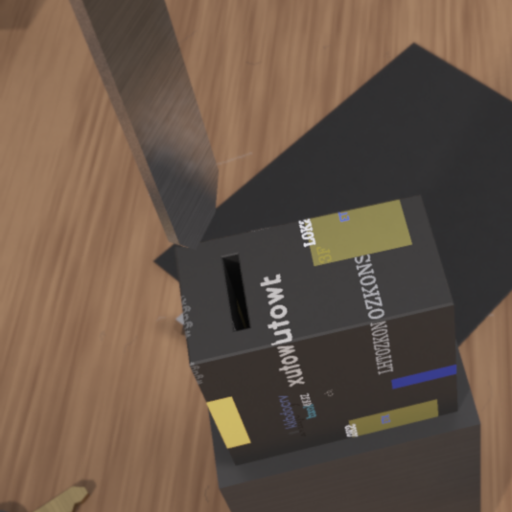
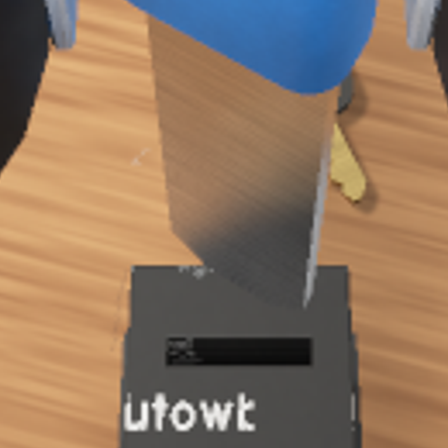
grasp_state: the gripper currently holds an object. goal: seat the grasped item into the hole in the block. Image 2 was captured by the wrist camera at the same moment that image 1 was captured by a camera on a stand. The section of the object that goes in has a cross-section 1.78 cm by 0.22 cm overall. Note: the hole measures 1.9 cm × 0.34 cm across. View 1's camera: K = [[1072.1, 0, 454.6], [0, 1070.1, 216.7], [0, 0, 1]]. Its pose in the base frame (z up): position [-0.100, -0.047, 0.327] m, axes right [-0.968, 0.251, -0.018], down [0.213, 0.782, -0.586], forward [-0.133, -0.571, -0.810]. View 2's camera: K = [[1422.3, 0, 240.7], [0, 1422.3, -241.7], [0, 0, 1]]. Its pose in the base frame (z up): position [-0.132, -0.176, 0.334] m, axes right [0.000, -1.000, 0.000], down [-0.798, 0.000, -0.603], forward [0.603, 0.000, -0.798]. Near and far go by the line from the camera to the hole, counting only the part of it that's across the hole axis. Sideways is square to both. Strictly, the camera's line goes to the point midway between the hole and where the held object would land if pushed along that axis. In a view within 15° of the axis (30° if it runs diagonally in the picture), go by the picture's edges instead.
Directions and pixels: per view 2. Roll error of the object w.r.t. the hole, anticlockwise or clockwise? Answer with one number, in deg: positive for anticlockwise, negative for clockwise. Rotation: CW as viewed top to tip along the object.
-31
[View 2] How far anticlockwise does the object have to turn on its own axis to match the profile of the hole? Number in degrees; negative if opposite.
31
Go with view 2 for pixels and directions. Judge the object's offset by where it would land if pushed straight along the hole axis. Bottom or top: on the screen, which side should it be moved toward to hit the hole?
bottom
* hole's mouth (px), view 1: (235, 291)
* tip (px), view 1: (203, 230)
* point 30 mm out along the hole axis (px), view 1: (206, 206)
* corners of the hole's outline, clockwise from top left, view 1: (221, 256), (237, 253), (250, 327), (233, 331)
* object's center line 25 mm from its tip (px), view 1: (173, 147)
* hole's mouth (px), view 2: (240, 351)
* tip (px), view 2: (240, 281)
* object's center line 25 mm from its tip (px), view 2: (240, 209)
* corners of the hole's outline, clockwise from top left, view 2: (168, 337), (311, 337), (312, 364), (168, 364)
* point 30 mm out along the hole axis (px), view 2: (240, 281)
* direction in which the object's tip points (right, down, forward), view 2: [0.00, 0.60, 0.80]
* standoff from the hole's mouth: 23.0 mm
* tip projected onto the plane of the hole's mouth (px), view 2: (240, 335)
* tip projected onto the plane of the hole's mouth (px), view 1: (226, 293)
